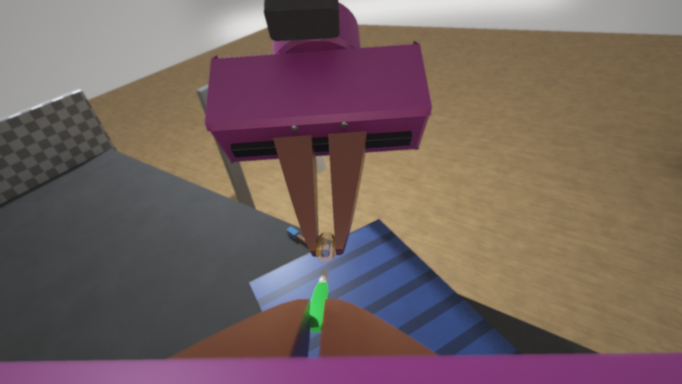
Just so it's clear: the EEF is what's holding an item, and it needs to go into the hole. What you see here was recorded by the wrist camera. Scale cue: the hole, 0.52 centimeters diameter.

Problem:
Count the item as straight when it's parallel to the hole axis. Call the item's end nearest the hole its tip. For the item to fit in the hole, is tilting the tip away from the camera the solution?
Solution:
No

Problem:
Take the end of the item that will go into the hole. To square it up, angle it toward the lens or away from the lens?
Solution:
Toward the lens

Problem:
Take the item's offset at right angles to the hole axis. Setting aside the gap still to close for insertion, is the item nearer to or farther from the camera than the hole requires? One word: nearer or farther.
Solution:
farther
